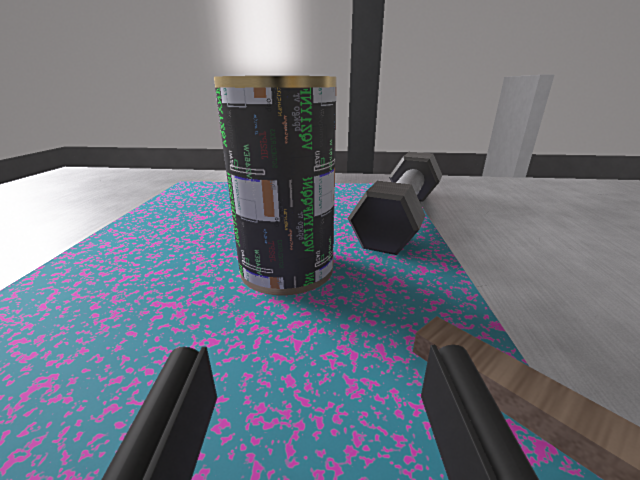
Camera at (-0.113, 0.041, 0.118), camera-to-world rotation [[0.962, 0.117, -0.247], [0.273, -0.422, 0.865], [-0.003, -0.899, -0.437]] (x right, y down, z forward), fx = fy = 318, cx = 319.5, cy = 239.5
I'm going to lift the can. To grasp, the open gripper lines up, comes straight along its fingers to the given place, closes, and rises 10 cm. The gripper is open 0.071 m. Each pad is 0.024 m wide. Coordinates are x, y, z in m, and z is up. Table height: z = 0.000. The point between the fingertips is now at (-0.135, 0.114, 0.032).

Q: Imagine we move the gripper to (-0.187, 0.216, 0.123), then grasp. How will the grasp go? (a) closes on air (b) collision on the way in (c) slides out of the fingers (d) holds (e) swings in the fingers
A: d
